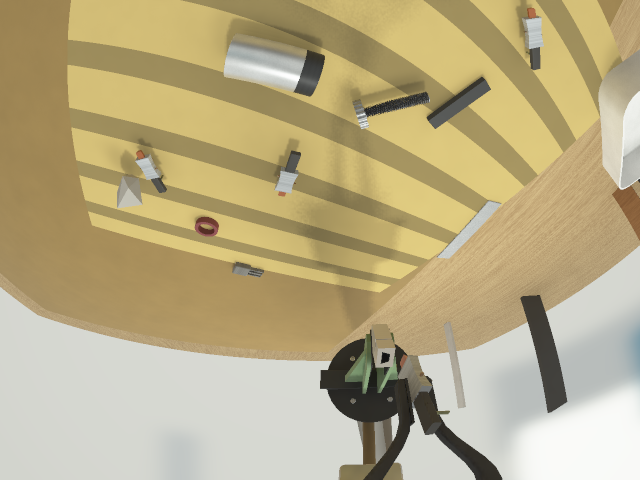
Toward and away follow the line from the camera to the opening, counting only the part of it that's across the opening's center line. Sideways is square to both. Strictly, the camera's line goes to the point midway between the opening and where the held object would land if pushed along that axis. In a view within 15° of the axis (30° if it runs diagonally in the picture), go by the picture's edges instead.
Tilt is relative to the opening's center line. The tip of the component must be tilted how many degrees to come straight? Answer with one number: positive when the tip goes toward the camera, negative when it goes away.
-2.0°
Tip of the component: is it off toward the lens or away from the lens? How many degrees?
Toward the lens, 2.0°
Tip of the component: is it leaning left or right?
Left.
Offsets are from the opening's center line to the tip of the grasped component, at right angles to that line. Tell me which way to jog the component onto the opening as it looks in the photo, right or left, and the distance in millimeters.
Left, 8.4 millimeters
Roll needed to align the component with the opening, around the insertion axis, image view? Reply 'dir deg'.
ccw 14.0
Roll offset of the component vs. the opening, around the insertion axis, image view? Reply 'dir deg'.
cw 14.0
